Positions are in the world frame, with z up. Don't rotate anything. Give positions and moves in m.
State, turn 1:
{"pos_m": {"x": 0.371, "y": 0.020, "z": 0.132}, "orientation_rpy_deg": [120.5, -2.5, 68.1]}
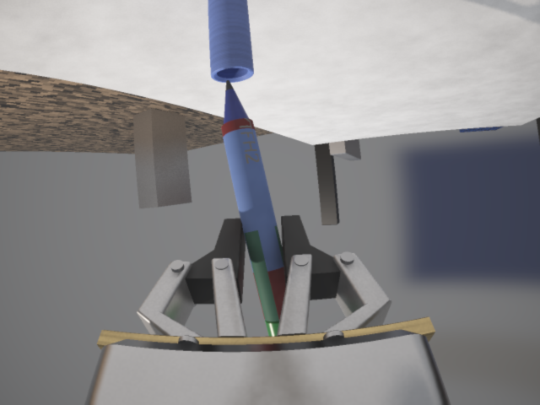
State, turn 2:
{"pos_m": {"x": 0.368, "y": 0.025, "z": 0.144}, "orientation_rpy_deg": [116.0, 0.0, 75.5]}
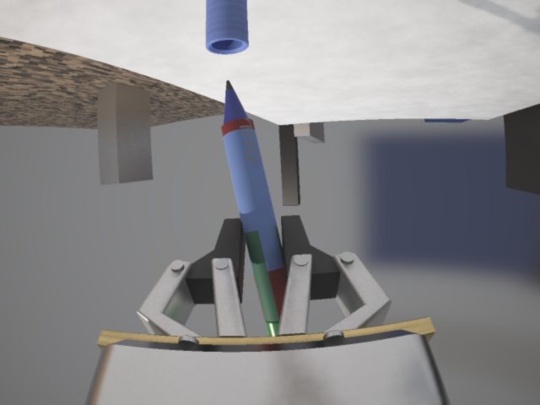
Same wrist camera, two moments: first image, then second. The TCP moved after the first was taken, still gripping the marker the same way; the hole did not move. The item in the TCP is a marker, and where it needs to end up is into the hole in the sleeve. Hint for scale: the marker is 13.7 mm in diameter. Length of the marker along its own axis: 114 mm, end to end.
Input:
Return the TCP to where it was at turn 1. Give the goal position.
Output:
{"x": 0.371, "y": 0.020, "z": 0.132}

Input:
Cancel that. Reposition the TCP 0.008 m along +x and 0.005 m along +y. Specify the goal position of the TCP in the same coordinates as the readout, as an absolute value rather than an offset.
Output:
{"x": 0.376, "y": 0.030, "z": 0.144}
